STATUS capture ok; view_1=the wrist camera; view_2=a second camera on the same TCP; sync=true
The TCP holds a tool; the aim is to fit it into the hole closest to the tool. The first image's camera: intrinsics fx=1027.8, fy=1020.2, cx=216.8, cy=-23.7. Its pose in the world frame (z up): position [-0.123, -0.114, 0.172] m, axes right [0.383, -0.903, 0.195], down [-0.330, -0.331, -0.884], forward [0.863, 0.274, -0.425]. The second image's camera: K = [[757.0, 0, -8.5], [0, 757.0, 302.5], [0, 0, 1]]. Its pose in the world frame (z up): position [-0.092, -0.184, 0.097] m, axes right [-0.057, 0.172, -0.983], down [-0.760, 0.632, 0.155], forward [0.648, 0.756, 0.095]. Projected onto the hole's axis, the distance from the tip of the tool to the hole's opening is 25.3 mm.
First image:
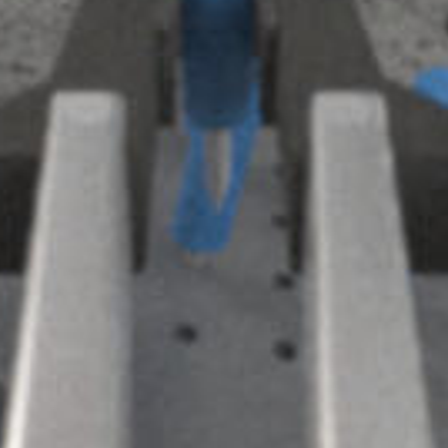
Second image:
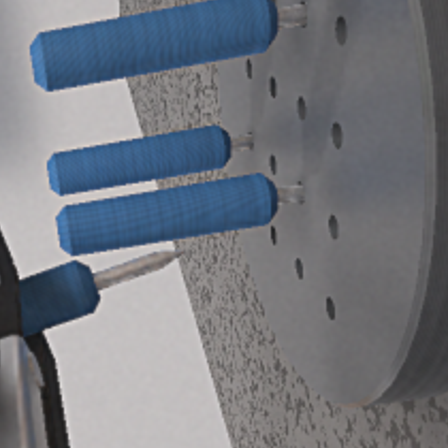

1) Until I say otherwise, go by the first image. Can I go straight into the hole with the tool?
No. Tilt the tool's back end 11° to the right and 3° further from the camera, pivoting on its tip. Then slide it straight in.

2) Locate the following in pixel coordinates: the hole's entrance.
[186, 332]

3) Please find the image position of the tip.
[217, 210]

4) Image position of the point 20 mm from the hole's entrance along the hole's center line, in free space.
[210, 237]

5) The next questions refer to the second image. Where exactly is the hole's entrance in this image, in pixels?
[333, 227]

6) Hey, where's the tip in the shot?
[185, 250]

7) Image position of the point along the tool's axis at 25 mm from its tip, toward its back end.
[50, 298]

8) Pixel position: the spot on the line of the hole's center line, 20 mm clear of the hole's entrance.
[215, 246]

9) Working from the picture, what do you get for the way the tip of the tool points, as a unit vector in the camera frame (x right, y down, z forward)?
[0.93, -0.33, -0.17]

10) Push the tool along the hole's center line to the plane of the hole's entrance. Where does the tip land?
[333, 226]

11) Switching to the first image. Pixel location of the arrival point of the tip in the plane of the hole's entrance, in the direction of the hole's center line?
[186, 333]

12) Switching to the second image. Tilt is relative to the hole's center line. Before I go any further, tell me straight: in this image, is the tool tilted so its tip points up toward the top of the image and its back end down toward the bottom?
Yes

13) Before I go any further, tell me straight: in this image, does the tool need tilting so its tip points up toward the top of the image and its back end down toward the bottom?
No
